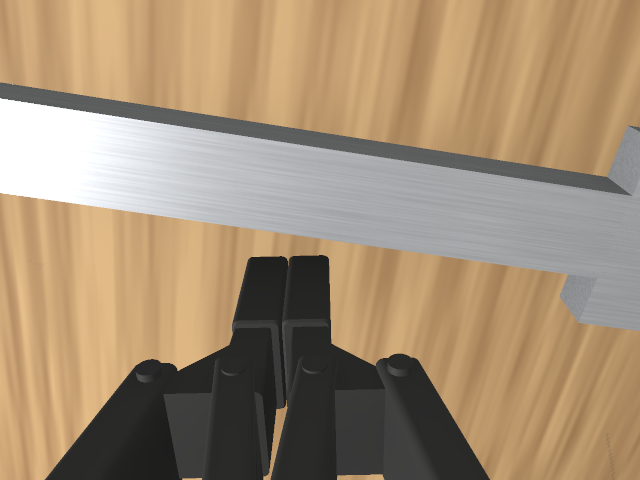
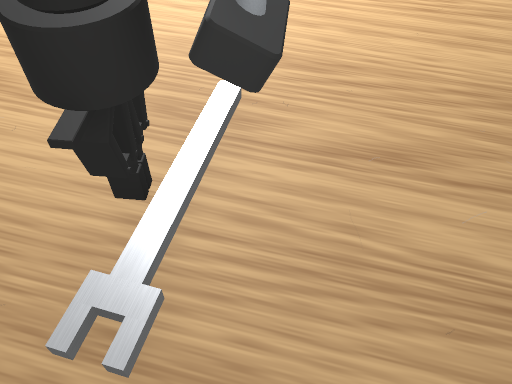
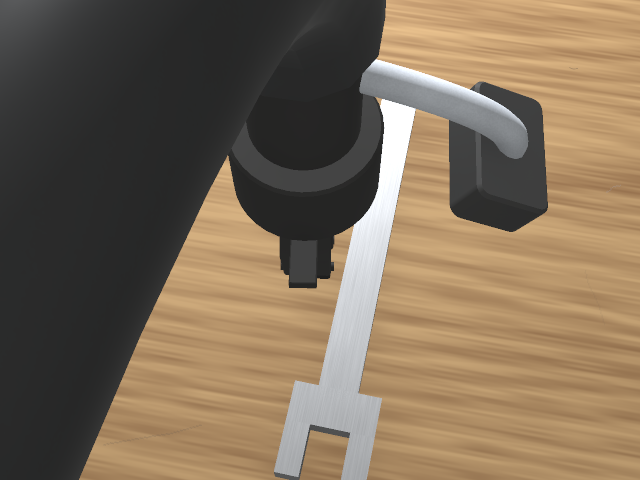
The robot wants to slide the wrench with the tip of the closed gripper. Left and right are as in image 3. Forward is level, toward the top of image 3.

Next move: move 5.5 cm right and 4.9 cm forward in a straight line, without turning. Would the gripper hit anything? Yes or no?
Yes
